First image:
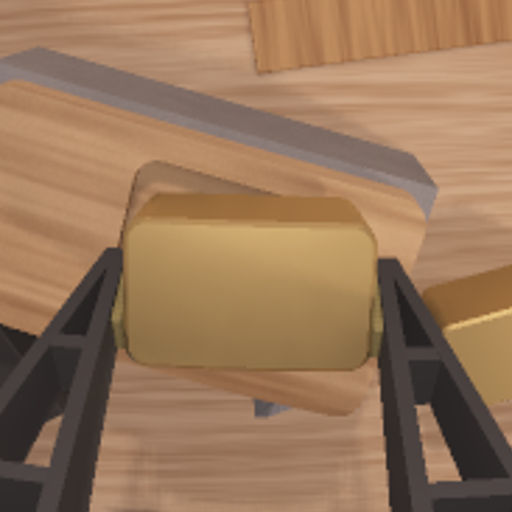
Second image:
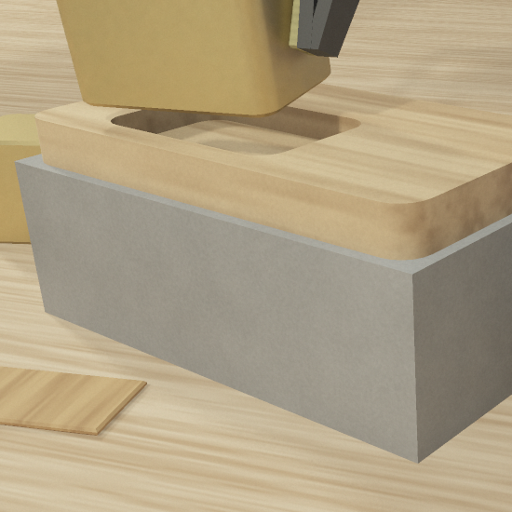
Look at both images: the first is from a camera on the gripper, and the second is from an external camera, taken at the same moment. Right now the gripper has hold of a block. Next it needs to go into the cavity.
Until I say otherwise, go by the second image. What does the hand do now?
Tilt the block's back end 4.6 degrees to the right and 4.4 degrees away from the viewer, pivoting on its leading end. Turn it 14.2 degrees clockwise, as seen from its back end. Move the block 4.7 mm to the right and 3.1 mm toward the viewer. Then slide it straight in.
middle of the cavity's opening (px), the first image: (227, 248)
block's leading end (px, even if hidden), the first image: (250, 259)
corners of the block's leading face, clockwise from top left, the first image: (149, 194), (354, 201), (348, 319), (149, 313)
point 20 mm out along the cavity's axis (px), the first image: (220, 281)
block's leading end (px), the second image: (208, 89)
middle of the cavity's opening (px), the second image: (234, 121)
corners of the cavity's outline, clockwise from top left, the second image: (99, 120), (211, 91), (372, 122), (263, 158)
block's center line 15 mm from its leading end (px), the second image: (194, 18)
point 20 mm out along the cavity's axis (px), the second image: (224, 25)
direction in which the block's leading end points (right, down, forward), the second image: [0.07, 0.85, 0.52]
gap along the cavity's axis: 6.5 mm
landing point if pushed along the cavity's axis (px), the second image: (212, 119)
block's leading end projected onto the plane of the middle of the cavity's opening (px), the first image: (251, 249)
